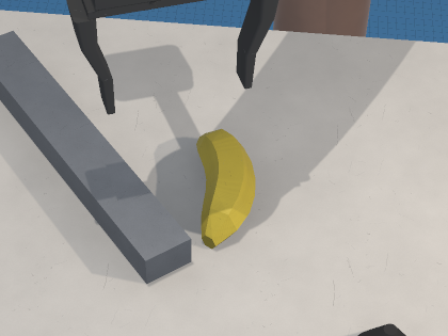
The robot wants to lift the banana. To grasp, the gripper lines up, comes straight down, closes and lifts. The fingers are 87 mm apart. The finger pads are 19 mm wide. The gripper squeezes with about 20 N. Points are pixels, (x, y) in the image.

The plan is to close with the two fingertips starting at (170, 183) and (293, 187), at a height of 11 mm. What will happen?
It's held firmly, and lifts cleanly.
